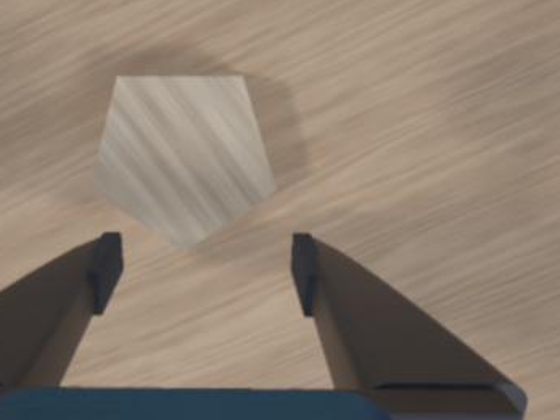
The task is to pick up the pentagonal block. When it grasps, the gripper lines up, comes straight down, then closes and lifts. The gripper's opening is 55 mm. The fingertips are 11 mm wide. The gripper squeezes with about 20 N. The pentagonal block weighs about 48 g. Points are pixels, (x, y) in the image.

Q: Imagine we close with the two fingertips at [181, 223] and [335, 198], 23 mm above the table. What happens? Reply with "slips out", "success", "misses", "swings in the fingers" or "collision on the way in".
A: collision on the way in
